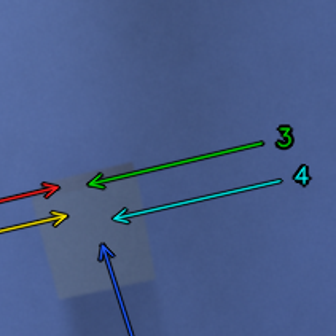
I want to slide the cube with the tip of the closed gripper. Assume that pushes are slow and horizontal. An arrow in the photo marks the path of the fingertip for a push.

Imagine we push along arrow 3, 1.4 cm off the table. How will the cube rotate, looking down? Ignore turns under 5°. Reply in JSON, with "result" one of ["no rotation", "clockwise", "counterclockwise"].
{"result": "counterclockwise"}
